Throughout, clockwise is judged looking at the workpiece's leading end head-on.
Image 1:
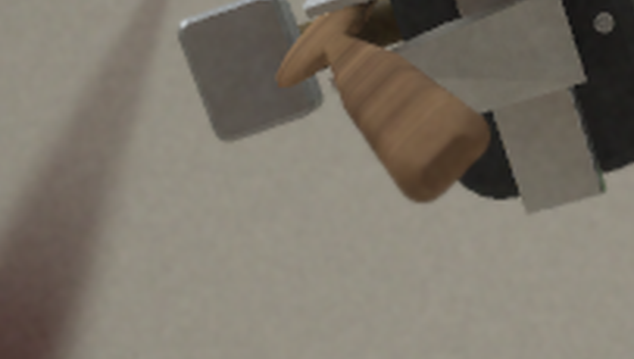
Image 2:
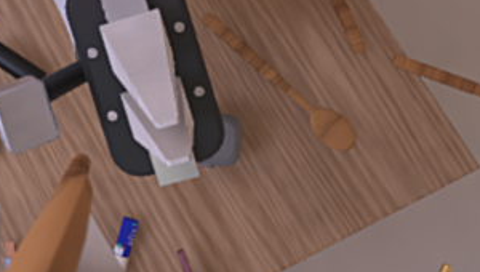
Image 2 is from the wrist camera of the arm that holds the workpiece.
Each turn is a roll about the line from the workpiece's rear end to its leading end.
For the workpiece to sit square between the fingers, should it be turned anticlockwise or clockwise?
Clockwise
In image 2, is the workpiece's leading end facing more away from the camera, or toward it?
Away
